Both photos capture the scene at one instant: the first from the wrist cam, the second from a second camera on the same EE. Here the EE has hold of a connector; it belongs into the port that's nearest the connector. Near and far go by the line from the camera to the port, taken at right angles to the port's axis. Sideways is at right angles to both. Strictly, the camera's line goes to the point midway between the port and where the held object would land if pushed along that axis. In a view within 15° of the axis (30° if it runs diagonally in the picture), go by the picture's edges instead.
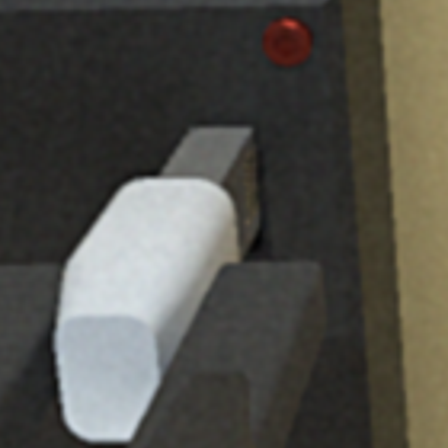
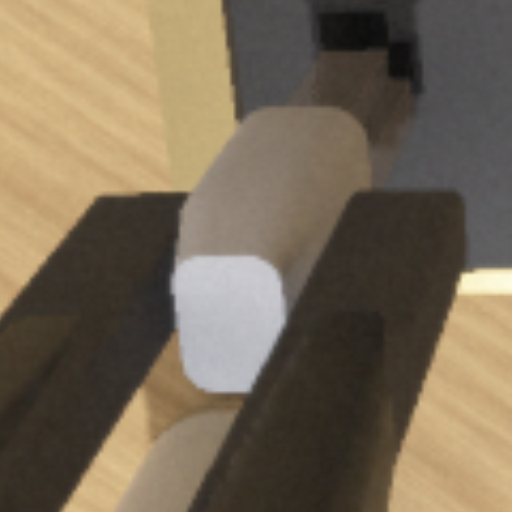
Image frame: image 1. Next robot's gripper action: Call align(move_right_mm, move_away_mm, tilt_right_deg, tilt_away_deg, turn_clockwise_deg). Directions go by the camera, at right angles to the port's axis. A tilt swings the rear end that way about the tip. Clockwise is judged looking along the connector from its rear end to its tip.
align(2.0, 3.4, 0, 0, 0)
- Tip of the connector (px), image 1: [226, 175]
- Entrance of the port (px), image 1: [229, 206]
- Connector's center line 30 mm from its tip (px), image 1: [121, 357]
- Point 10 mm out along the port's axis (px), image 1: [200, 259]
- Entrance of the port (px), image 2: [357, 64]
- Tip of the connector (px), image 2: [359, 101]
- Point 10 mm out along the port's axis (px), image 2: [324, 120]
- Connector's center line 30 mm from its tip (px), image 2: [244, 302]
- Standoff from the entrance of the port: 0.2 mm
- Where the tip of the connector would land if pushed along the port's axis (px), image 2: [360, 100]
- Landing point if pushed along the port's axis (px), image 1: [227, 174]
